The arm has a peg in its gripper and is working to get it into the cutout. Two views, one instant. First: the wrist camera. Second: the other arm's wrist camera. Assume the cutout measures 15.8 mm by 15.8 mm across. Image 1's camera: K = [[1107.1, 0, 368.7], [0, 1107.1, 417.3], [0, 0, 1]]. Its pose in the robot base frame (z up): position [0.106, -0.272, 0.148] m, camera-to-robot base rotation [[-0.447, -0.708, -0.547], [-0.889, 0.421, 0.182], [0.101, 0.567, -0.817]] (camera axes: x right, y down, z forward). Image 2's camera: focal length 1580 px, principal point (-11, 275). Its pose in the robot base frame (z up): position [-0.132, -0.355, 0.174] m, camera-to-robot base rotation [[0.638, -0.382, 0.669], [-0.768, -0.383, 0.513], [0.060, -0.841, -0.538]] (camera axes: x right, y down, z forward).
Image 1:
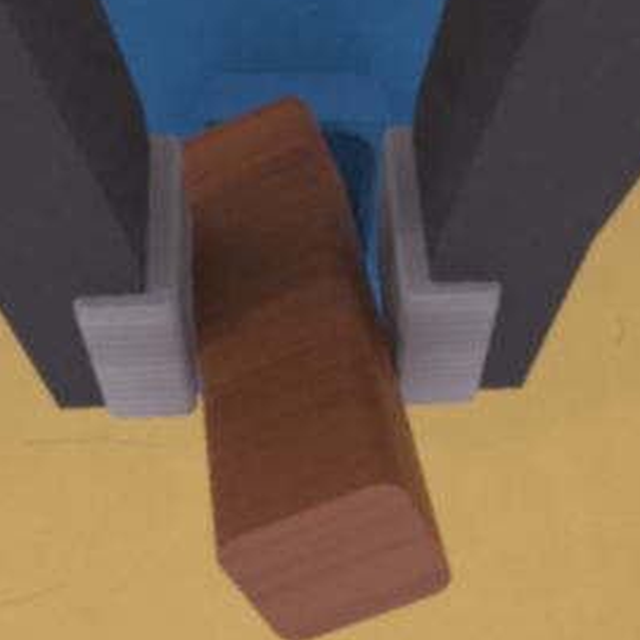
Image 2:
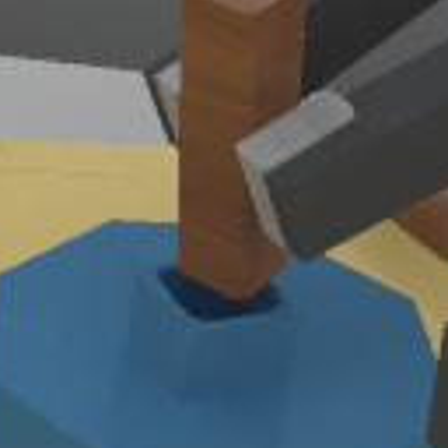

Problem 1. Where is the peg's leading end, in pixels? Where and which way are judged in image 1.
(264, 172)
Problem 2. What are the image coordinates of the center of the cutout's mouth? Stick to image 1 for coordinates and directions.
(297, 205)
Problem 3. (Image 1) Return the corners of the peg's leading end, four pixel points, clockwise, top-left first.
(172, 144), (300, 89), (350, 197), (232, 247)
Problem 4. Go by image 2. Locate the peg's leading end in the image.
(233, 264)
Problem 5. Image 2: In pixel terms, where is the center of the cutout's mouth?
(218, 288)
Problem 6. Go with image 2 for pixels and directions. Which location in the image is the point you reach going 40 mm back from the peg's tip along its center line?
(241, 52)
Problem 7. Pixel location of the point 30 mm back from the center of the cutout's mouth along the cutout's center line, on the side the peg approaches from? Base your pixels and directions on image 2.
(245, 119)
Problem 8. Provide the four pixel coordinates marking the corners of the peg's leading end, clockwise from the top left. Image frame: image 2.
(172, 267), (226, 226), (294, 260), (241, 304)
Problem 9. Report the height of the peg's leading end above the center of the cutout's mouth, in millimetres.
1.6 mm
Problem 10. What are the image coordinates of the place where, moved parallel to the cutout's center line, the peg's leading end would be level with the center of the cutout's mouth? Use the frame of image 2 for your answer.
(231, 272)
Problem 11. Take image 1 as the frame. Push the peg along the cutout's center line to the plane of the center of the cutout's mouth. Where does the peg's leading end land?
(264, 166)
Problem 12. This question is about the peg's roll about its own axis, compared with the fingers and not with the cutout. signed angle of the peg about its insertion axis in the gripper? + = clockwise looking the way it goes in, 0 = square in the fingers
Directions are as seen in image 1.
-21°
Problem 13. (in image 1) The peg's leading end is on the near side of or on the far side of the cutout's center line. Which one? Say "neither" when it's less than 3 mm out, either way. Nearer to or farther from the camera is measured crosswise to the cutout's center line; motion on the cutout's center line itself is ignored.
Near side
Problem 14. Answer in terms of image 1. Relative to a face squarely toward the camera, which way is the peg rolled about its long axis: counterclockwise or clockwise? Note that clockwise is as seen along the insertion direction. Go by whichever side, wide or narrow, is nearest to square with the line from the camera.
Counterclockwise
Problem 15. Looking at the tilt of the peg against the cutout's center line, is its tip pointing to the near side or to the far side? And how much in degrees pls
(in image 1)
Near side, 10°
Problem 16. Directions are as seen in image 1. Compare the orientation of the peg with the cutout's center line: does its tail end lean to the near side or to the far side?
Far side
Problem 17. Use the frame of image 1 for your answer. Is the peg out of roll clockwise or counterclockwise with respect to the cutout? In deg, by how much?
Counterclockwise, 24°
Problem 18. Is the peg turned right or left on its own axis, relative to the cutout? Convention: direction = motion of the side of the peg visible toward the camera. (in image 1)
Left
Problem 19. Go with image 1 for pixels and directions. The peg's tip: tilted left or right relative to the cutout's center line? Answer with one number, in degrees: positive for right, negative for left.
-3
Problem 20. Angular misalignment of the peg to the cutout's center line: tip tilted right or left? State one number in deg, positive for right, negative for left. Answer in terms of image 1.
-3
